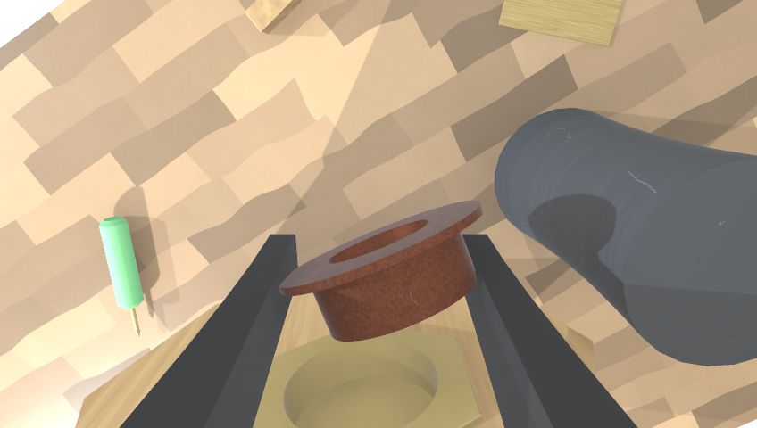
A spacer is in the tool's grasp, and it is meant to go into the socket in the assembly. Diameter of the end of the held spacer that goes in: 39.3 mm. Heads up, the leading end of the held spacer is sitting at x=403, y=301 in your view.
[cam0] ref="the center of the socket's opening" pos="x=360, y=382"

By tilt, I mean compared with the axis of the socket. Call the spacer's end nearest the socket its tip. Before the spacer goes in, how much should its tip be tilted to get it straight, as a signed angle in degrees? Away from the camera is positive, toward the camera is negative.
+13°
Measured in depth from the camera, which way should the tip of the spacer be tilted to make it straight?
Away from the camera
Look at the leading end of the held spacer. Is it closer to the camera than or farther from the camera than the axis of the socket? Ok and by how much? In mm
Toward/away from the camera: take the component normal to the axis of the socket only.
2.9 mm farther
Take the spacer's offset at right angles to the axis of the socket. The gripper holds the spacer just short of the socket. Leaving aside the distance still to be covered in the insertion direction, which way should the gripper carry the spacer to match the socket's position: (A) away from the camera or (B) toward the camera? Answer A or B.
B
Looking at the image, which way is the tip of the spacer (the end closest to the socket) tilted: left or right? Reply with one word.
right
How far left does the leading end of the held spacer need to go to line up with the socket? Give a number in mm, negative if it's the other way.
+13.4
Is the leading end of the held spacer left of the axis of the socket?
No
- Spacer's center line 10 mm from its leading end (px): x=388, y=265
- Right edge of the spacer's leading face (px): x=475, y=271
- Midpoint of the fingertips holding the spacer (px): x=378, y=254
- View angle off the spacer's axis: 75°
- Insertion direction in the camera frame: [0.12, 0.95, 0.29]
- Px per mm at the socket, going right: 3.9
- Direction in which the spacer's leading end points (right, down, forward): [0.38, 0.92, 0.08]
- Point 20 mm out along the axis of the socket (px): x=350, y=313
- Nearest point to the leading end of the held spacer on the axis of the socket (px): x=350, y=314
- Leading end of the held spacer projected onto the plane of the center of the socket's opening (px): x=411, y=368
